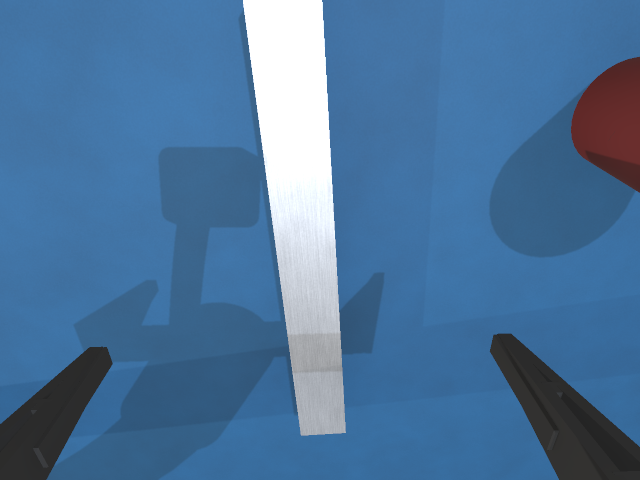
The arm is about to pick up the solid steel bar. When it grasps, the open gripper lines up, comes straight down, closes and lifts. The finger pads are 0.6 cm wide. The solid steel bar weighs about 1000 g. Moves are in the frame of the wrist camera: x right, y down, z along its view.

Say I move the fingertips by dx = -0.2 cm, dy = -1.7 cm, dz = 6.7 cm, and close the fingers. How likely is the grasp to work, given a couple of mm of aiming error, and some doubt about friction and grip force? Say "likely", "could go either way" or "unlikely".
could go either way

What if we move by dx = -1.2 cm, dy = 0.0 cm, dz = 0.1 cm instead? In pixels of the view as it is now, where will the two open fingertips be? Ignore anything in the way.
(71, 353) and (448, 341)

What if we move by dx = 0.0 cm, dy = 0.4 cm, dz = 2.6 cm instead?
(149, 344) and (459, 334)

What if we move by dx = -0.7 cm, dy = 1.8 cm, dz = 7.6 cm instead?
(180, 346) and (407, 339)

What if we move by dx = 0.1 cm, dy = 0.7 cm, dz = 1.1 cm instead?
(133, 365) and (480, 354)
